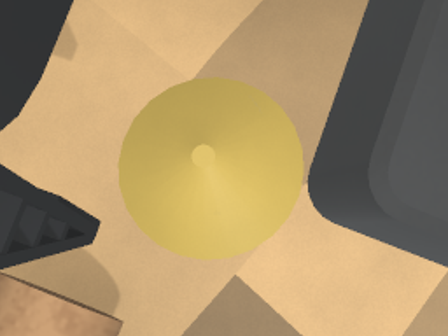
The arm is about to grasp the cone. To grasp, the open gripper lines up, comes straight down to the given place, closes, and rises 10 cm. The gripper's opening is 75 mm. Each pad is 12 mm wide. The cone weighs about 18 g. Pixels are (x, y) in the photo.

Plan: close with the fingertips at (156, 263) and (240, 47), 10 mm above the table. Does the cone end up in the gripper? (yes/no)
no
